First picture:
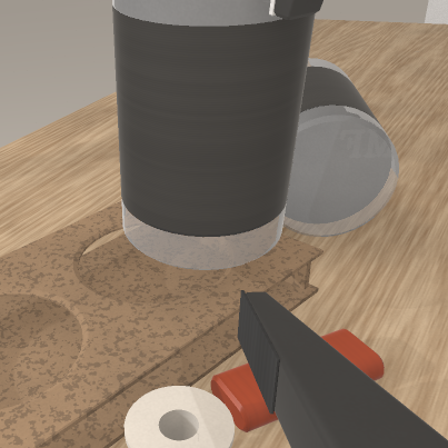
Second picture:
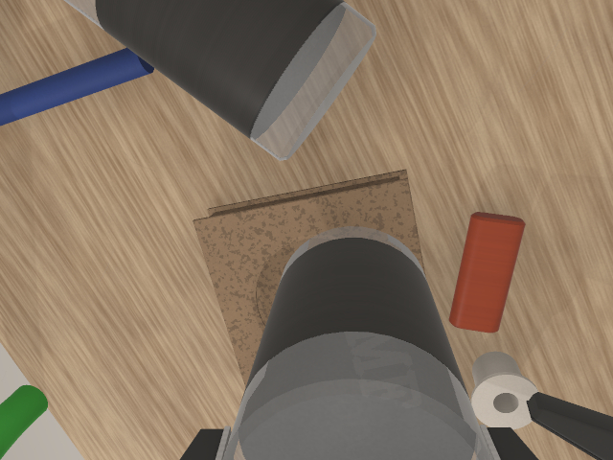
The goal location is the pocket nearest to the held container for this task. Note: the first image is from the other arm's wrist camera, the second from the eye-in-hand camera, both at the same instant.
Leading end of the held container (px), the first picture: [201, 225]
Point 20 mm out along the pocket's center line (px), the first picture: [150, 212]
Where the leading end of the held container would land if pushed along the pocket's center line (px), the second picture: [355, 277]
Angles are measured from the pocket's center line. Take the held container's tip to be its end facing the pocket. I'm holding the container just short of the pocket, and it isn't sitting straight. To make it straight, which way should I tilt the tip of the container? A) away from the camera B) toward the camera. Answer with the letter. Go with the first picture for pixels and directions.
B
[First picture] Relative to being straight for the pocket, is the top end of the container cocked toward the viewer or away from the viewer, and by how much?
Toward the viewer, 4°
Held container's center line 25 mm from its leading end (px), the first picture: [204, 166]
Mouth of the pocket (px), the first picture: [152, 256]
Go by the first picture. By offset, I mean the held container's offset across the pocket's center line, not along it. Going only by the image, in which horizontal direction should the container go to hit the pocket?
Leftward
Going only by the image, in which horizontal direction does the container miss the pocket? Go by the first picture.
Rightward
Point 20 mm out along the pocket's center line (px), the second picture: [314, 325]
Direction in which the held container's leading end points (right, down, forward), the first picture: [0.04, 0.79, 0.61]
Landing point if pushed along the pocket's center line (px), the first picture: [201, 262]
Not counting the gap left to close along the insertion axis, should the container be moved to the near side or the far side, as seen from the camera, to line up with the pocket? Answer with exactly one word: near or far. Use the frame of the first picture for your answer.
far
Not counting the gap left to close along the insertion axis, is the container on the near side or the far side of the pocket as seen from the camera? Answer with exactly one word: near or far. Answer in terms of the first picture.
near
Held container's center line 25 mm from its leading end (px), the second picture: [353, 325]
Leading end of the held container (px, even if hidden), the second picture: [352, 294]
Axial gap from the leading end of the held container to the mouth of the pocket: 16.3 mm
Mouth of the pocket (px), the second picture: [321, 302]
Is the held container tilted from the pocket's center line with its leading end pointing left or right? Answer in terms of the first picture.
Left
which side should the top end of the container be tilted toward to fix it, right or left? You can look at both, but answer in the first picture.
left
